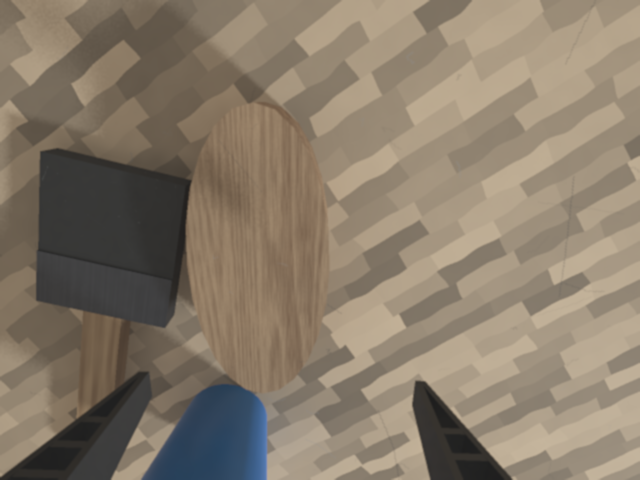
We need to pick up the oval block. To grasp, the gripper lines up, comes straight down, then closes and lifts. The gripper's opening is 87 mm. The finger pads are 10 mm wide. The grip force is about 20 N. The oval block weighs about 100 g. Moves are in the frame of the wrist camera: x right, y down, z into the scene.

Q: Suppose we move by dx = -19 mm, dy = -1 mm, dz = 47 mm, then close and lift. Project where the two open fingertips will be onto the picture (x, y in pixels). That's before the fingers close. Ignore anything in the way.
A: (151, 343) and (346, 350)

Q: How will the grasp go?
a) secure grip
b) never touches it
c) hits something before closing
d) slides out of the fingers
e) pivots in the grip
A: a

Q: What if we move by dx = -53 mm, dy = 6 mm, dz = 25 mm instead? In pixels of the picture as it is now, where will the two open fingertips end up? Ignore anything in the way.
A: (43, 377) and (264, 385)

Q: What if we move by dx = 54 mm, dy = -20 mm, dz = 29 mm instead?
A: (315, 308) and (531, 315)

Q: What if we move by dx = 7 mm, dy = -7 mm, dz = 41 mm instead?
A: (205, 334) and (407, 341)
